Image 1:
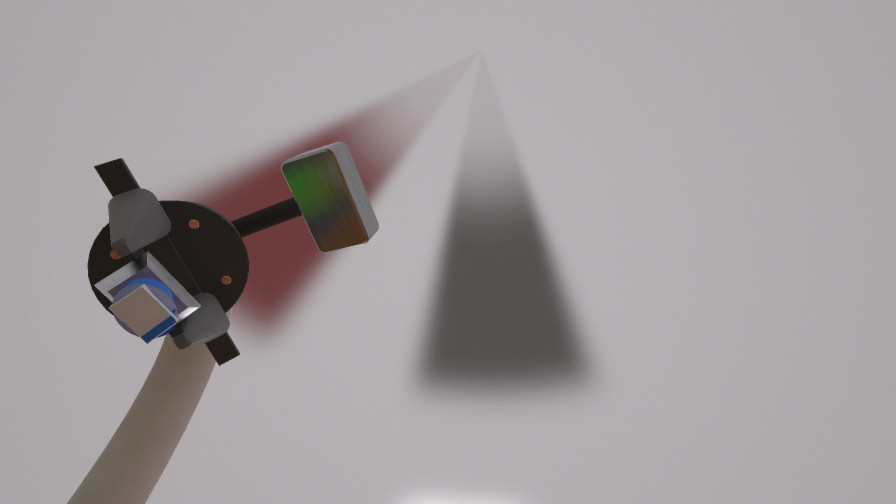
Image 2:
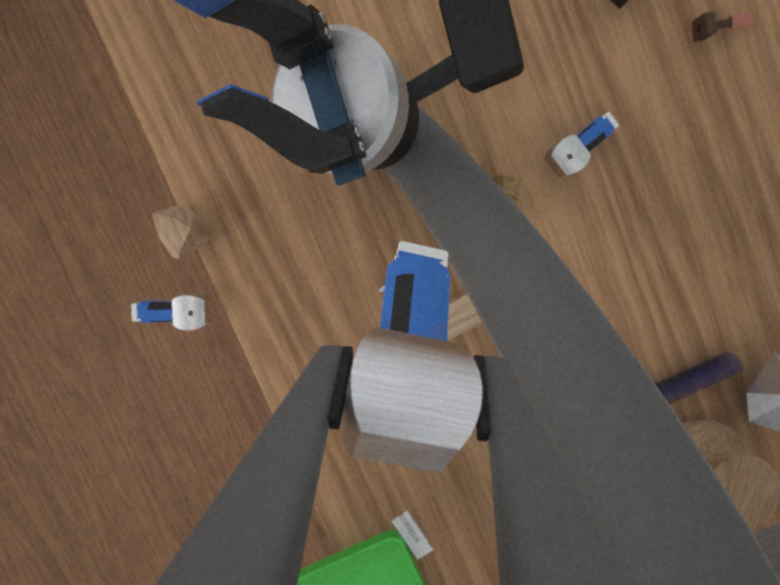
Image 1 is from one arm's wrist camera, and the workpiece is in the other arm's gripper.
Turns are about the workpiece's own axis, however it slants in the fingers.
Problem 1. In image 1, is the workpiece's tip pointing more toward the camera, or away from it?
Toward
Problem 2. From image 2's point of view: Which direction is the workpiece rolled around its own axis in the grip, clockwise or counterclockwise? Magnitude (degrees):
Clockwise, 11°
